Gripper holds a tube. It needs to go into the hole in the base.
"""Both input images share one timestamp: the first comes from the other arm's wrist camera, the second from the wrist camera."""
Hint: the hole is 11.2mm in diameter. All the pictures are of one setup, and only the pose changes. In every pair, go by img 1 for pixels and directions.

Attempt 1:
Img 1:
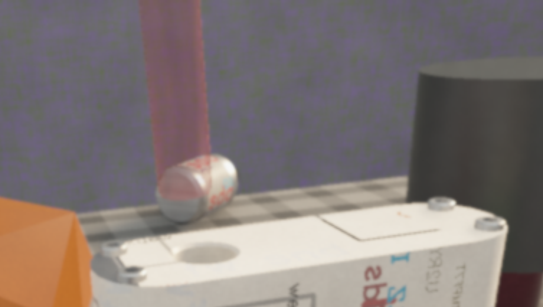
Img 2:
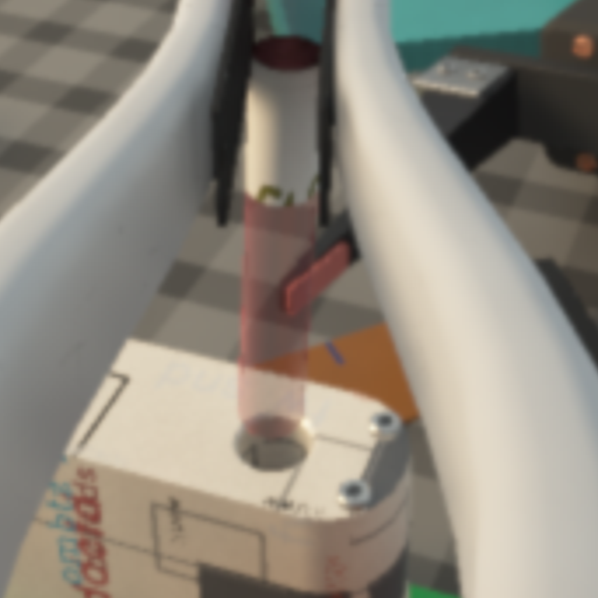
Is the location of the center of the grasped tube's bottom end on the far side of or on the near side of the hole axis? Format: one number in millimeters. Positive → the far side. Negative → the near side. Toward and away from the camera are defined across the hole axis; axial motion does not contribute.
4.1
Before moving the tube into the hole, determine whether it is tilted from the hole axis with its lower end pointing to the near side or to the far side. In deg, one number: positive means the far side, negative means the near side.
2
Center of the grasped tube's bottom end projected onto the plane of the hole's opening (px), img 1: [187, 246]

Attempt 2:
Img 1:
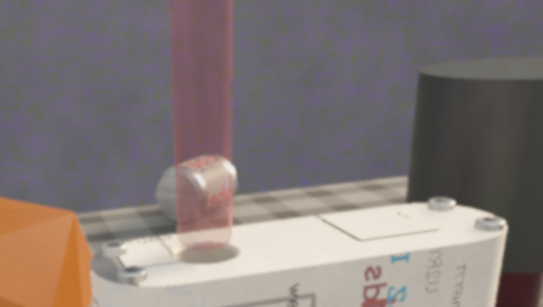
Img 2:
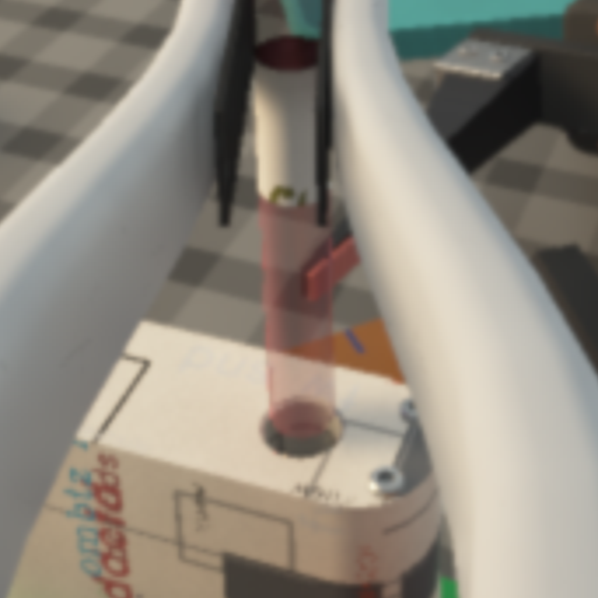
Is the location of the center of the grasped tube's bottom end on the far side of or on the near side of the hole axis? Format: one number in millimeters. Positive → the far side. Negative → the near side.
0.0
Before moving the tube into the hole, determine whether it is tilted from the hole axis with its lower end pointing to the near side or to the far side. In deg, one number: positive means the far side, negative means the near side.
0
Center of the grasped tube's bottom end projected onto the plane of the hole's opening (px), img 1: [204, 252]

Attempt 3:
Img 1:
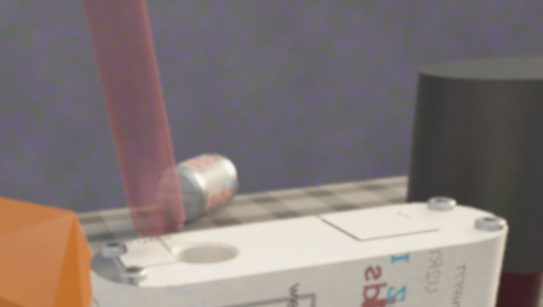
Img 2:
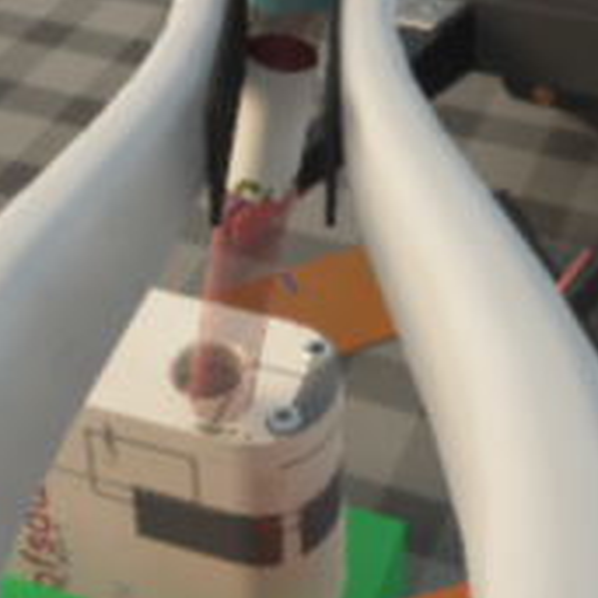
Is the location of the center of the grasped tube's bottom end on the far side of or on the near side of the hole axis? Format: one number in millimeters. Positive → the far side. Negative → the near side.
6.3
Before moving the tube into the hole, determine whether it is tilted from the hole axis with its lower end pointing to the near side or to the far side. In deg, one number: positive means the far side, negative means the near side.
7
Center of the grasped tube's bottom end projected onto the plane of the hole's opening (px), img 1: [160, 243]

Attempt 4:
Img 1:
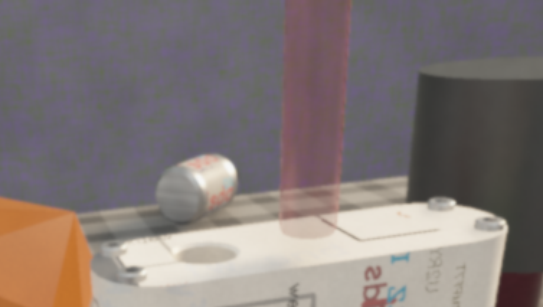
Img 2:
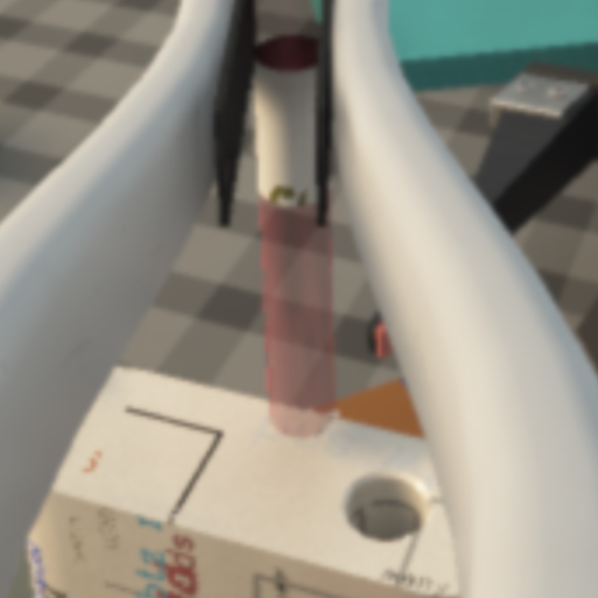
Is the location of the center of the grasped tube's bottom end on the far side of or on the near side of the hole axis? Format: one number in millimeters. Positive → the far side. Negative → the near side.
-1.5
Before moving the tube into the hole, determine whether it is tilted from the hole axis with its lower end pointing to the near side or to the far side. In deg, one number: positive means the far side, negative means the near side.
0
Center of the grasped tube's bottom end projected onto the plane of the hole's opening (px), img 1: [306, 254]

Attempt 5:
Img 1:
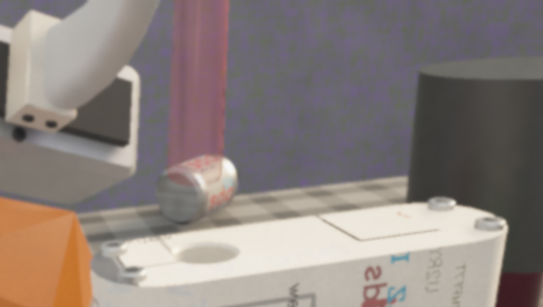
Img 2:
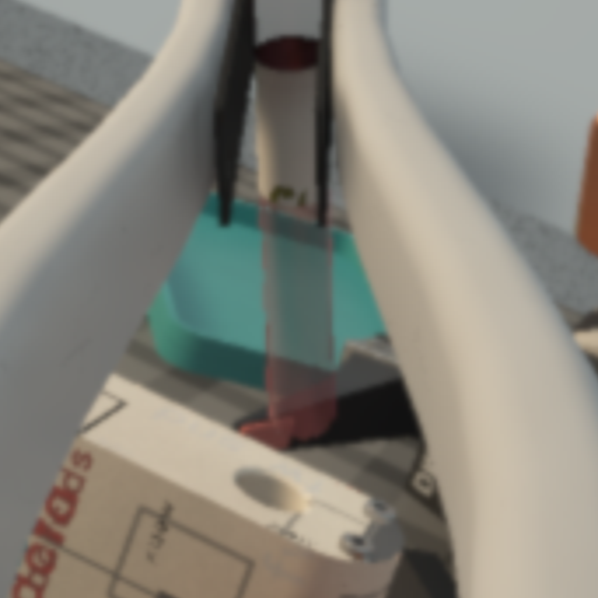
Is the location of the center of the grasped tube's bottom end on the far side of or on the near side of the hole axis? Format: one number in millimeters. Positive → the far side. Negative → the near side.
2.3
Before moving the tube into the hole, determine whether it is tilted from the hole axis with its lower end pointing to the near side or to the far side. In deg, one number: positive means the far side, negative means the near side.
-31
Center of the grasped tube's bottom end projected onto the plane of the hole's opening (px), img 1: [196, 248]

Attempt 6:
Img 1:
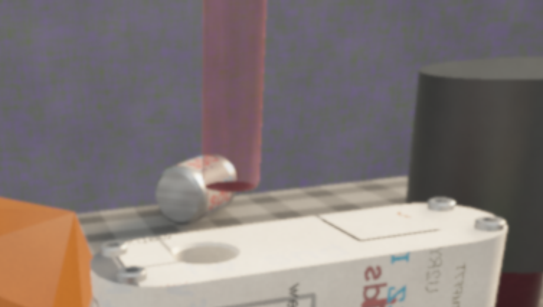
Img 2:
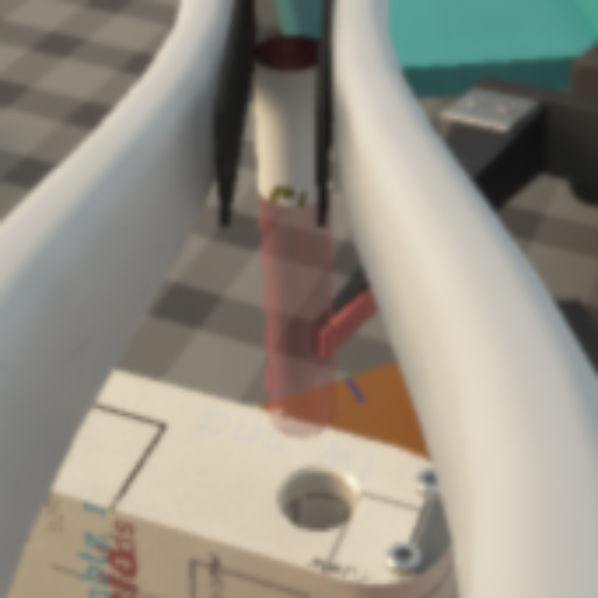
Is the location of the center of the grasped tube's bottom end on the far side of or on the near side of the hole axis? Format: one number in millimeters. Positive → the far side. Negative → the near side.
-1.1
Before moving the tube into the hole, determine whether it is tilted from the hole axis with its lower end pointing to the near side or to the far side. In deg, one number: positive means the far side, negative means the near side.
-1
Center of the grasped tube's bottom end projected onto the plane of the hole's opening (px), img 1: [230, 254]
